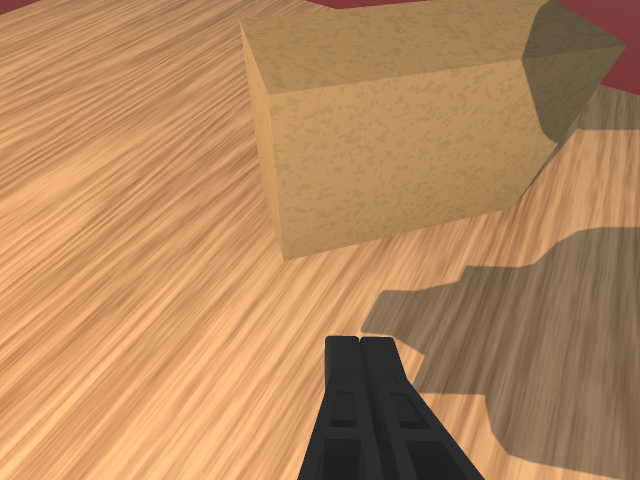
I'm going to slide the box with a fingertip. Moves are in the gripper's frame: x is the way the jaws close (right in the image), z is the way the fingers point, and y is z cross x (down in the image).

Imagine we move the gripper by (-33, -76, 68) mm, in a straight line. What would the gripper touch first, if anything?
The box

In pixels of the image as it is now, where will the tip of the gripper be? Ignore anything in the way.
(274, 88)

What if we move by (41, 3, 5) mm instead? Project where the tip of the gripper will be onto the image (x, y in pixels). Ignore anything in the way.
(485, 352)

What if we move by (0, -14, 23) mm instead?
(354, 273)
